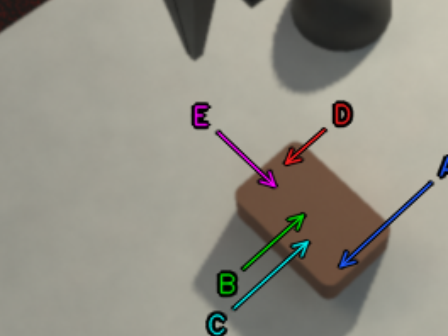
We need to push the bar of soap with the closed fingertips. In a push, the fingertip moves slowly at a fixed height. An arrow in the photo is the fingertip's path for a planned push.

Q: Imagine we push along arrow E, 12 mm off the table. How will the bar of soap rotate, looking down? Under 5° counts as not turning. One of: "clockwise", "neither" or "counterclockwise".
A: neither
